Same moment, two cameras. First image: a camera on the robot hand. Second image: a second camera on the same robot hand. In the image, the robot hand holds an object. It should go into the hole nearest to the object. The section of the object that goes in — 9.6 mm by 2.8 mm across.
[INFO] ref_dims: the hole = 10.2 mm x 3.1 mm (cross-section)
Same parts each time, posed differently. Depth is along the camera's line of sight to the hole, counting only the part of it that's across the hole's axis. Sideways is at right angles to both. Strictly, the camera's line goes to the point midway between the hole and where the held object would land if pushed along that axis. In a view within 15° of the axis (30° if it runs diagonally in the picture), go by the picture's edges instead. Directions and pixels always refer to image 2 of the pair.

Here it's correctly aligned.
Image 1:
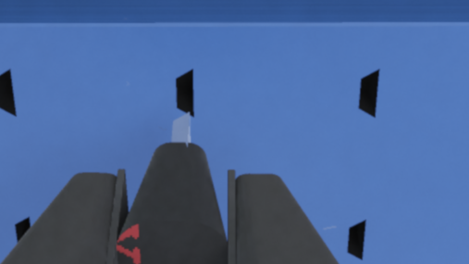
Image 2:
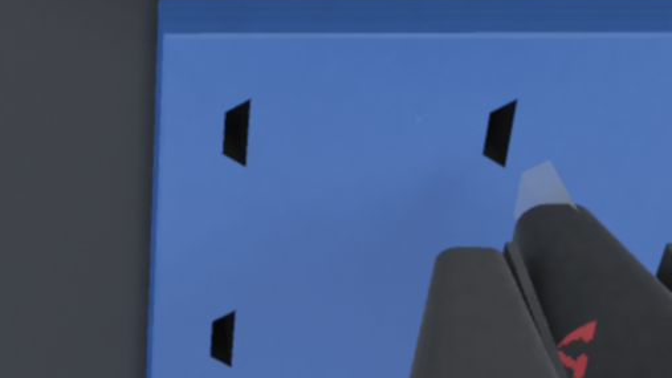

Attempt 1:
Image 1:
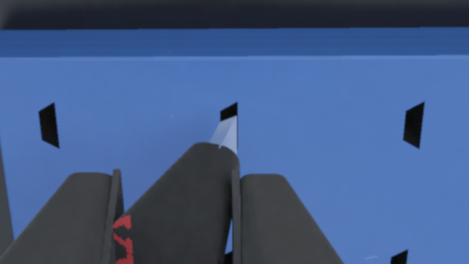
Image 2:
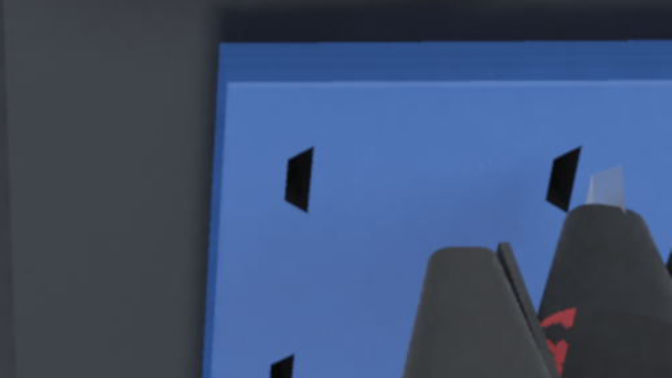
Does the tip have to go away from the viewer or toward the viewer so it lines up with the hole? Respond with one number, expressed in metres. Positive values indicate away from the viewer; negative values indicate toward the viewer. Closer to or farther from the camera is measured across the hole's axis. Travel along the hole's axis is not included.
0.0044
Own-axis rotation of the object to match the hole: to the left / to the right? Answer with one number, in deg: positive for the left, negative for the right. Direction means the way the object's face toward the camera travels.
0
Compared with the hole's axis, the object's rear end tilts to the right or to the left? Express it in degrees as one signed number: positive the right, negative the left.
-14
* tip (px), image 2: (600, 196)
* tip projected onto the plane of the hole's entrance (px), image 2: (569, 144)

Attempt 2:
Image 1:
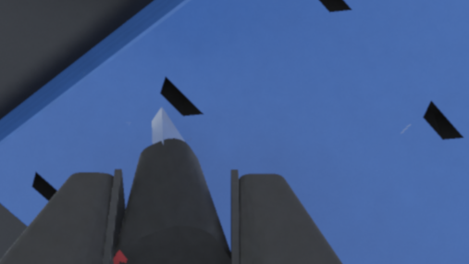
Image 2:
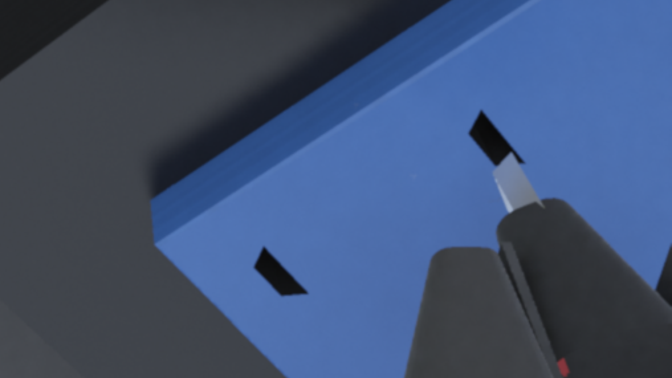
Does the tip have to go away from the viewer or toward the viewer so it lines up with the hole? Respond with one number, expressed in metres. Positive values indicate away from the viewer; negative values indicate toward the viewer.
0.0019
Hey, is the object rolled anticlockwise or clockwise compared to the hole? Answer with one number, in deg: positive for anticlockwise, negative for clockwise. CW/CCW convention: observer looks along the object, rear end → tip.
-14
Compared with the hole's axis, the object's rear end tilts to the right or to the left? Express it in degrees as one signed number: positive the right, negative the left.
2
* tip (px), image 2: (510, 184)
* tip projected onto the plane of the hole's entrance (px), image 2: (484, 132)

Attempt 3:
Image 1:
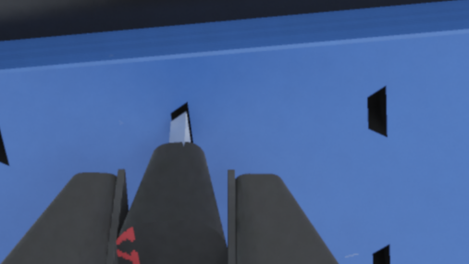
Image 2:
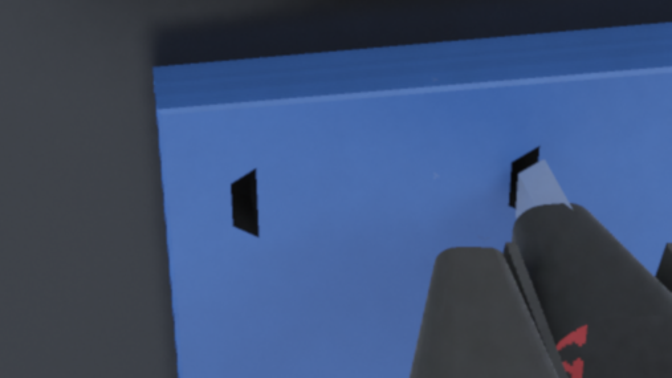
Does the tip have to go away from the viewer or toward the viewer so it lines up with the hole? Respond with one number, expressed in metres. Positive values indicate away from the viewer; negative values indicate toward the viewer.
0.0000
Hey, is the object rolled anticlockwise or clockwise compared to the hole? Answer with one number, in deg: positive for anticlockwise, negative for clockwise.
0
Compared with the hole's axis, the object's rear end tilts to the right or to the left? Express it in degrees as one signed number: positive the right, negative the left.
0
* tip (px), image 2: (528, 193)
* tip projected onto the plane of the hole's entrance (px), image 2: (523, 183)

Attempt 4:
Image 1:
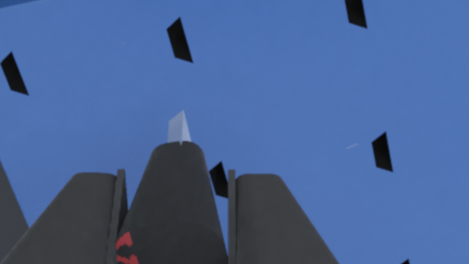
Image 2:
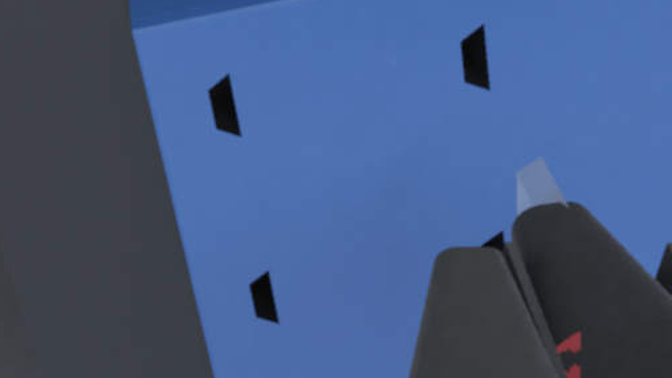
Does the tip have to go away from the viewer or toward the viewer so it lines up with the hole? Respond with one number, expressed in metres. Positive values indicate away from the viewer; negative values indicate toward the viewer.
-0.0046
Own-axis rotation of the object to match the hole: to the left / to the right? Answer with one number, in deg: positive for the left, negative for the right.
3
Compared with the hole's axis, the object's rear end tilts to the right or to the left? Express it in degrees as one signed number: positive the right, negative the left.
0
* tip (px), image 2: (528, 190)
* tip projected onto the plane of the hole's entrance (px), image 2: (478, 91)
